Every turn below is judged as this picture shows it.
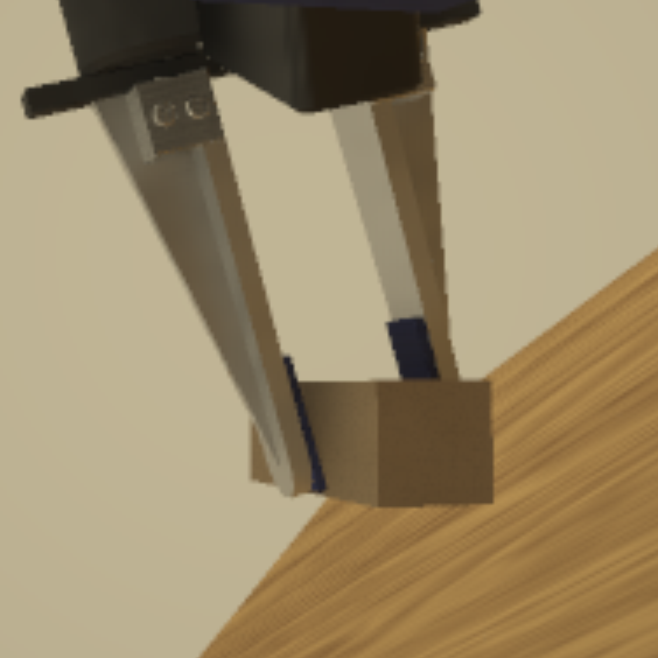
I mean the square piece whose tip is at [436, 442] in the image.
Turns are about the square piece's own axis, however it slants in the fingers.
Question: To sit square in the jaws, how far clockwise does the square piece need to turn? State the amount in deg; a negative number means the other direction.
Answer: -15.5
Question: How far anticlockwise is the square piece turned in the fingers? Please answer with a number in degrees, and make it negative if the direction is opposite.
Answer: -15.5
